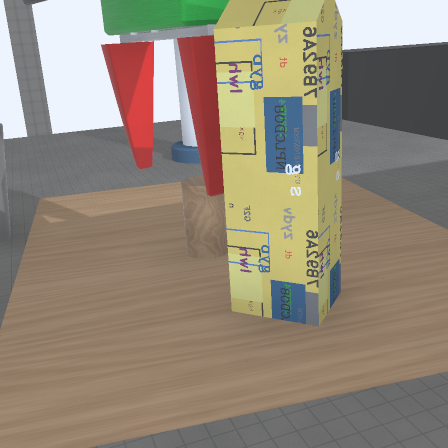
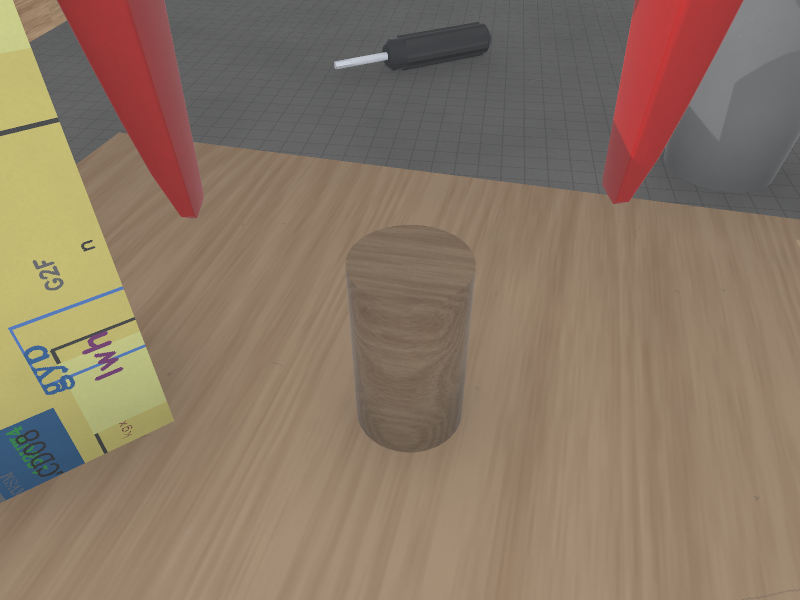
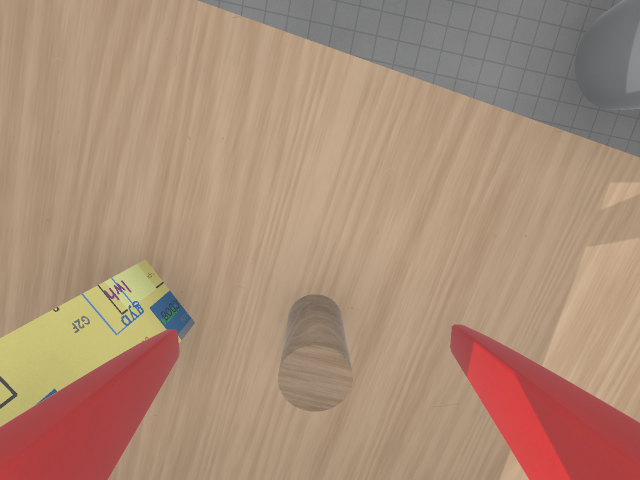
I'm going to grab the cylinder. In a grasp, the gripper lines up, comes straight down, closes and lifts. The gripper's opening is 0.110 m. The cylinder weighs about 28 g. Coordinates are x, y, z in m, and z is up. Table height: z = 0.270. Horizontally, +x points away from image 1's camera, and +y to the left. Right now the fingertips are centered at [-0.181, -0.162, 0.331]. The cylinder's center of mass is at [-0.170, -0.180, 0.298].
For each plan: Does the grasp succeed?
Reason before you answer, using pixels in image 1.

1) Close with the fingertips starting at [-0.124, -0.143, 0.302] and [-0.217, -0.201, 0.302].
Open fingertips: [163, 198] and [233, 230]
Their height above the table: 0.032 m
Way in: clear.
The fingers overlap it by 0.025 m from their tips.
Width at the pads: 0.032 m
Once gripped, the pads press on it head-on.
Weight: about 28 g
Center of mass: [205, 216], 0.007 m horizontally from the middle of where it's gripped
The pads can hold that.
Answer: Yes.
